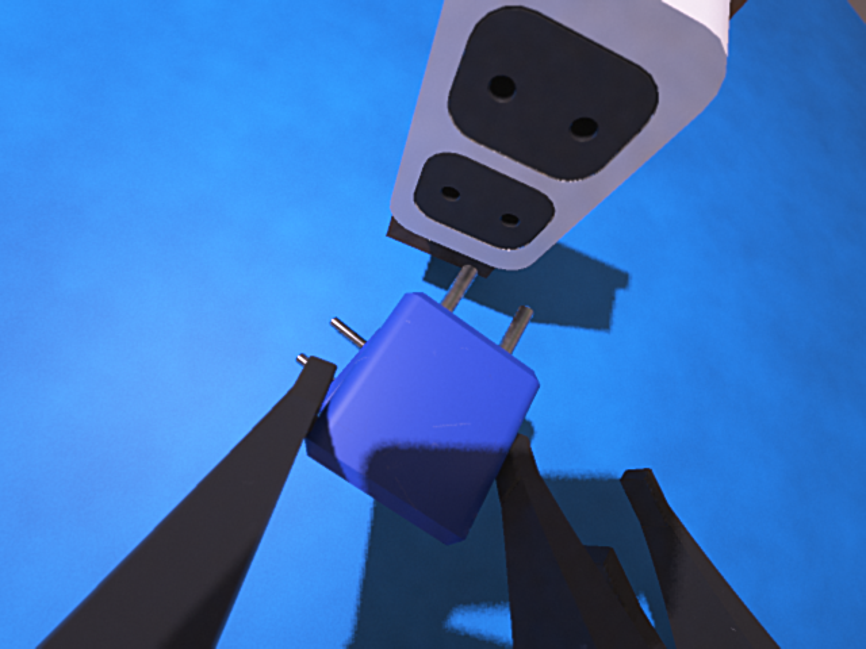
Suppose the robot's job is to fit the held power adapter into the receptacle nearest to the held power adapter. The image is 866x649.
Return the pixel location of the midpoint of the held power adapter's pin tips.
(499, 289)

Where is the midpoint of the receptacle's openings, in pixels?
(480, 207)

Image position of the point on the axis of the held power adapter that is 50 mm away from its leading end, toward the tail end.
(401, 453)

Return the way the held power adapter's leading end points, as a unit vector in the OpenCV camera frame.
[0.51, -0.78, 0.37]

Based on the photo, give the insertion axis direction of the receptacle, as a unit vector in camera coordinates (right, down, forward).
[0.30, -0.88, 0.36]

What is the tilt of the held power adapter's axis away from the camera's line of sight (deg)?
59°

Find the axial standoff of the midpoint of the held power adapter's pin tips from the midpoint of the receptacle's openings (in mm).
22.2 mm

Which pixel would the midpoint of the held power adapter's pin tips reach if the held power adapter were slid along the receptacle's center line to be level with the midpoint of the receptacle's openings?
(517, 224)

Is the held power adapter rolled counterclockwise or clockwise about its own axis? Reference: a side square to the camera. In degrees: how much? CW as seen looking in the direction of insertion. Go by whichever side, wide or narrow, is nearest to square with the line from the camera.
Clockwise, 12°

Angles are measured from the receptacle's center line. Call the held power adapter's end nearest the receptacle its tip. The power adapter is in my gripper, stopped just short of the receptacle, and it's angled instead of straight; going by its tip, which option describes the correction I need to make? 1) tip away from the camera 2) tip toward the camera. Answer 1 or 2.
2

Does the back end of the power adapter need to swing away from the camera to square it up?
Yes

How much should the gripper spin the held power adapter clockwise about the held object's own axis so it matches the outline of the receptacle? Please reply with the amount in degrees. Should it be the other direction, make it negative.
-3

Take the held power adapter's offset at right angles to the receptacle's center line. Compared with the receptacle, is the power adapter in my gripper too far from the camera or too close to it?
It's too far from the camera.

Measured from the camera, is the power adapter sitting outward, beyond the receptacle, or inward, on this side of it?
Outward
